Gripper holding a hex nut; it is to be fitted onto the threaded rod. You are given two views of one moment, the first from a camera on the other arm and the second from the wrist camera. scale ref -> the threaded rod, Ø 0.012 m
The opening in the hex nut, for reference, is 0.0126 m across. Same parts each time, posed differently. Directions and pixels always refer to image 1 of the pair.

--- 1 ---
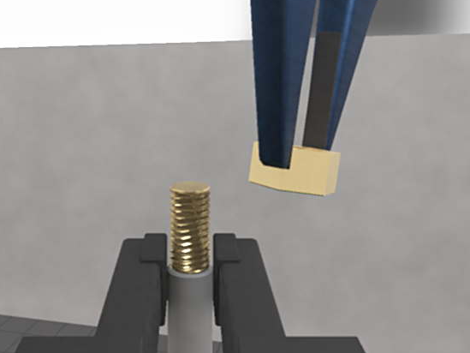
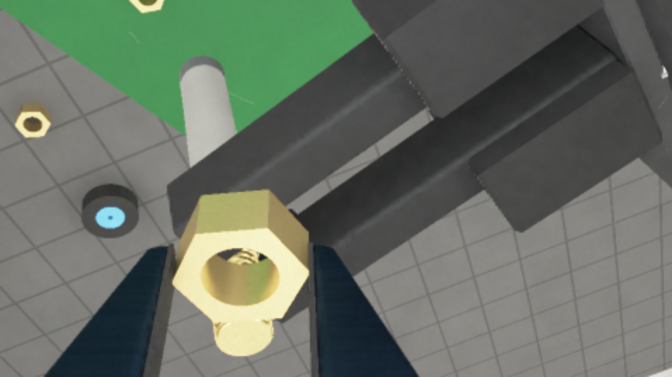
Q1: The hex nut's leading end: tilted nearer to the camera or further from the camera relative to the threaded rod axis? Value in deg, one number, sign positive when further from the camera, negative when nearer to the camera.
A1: -7
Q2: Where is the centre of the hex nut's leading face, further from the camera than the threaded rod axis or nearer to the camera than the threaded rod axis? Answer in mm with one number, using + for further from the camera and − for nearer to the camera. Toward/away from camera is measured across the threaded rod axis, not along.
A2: -15.5
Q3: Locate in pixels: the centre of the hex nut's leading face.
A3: (291, 187)

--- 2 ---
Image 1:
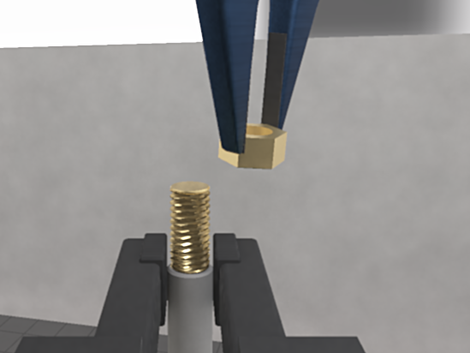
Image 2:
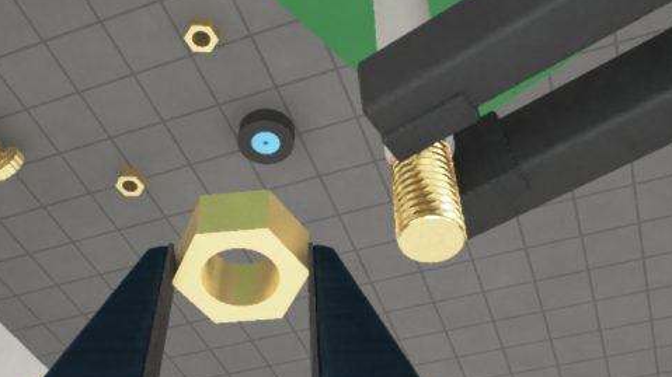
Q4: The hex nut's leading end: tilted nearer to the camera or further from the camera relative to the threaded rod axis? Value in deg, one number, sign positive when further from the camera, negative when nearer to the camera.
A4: 6
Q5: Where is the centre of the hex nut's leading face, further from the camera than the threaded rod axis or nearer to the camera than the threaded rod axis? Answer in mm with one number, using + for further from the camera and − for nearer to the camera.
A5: 26.2
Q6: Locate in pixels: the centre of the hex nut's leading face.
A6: (251, 159)

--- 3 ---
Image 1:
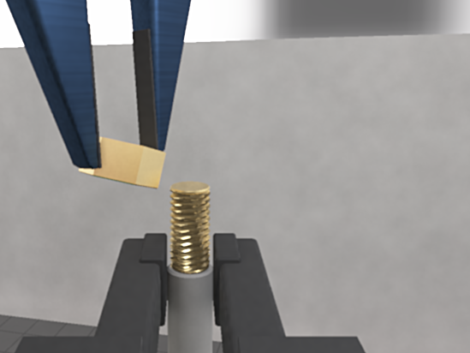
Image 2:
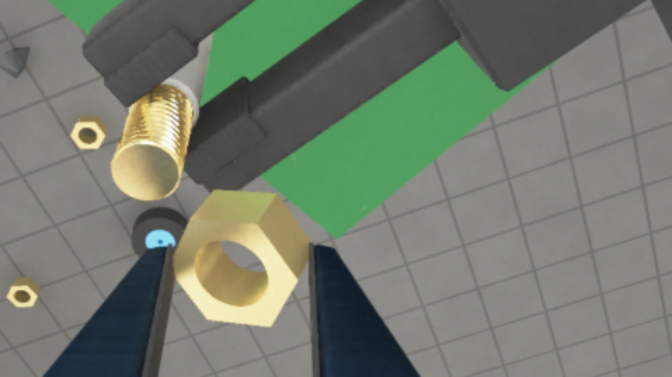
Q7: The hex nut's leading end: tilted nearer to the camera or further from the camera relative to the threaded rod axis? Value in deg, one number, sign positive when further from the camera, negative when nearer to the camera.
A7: -13
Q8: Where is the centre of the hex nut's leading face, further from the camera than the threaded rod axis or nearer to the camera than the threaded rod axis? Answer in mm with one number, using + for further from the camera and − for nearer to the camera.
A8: -5.9
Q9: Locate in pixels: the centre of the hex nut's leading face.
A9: (118, 180)

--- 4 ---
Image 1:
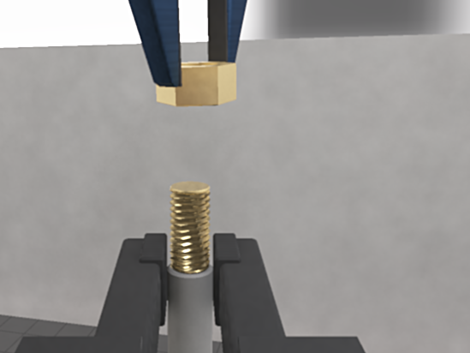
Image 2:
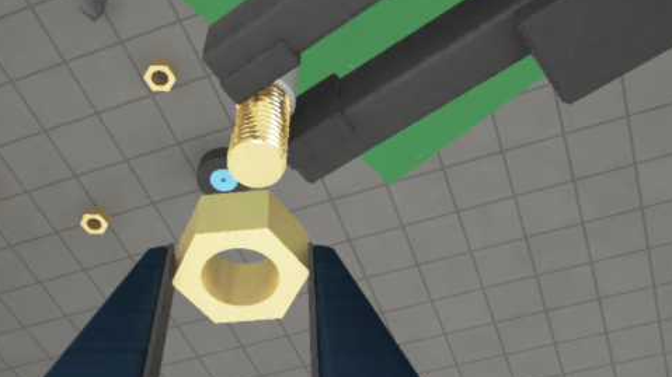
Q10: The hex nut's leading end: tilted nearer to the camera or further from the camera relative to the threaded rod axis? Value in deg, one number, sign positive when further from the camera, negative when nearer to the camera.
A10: 3
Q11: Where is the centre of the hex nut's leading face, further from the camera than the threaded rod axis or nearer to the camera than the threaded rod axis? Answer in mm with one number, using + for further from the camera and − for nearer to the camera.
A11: -1.4
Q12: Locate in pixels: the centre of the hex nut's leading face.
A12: (196, 101)

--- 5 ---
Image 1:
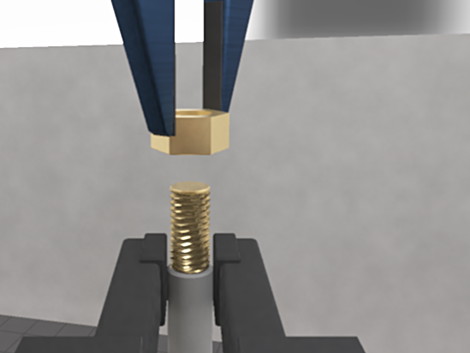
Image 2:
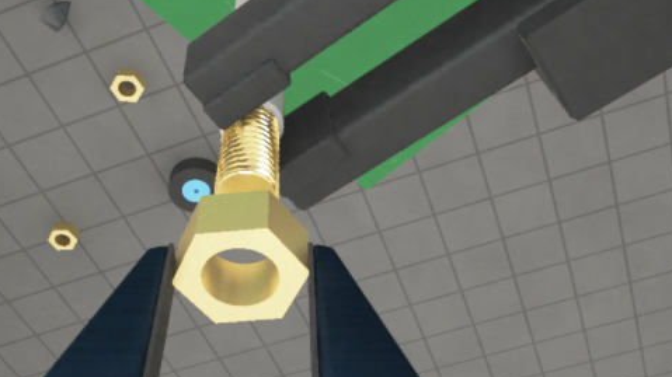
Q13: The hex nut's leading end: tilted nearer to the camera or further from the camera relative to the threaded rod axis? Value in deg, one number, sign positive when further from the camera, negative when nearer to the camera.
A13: 0
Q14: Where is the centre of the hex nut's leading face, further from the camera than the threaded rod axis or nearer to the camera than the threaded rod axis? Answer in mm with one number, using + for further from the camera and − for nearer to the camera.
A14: 0.0
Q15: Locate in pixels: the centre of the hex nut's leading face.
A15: (190, 148)

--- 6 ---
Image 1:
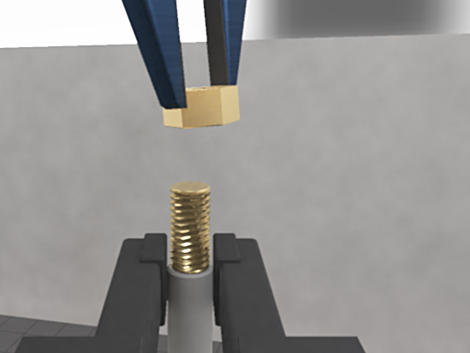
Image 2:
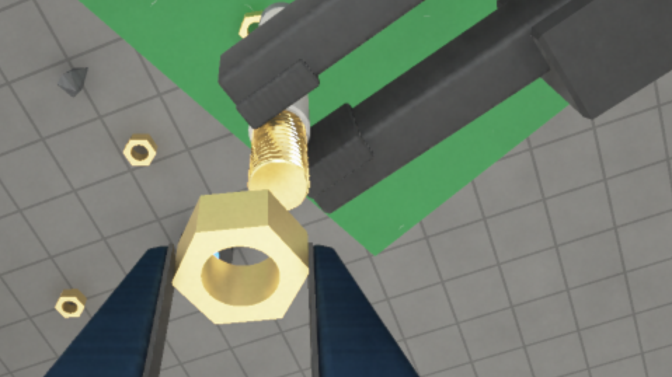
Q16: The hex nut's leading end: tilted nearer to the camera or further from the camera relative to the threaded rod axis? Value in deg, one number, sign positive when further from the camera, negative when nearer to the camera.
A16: -2
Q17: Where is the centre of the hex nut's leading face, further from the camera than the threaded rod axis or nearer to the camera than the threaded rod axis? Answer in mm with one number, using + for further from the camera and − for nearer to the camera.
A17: 4.8
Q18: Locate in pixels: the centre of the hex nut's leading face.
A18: (202, 123)
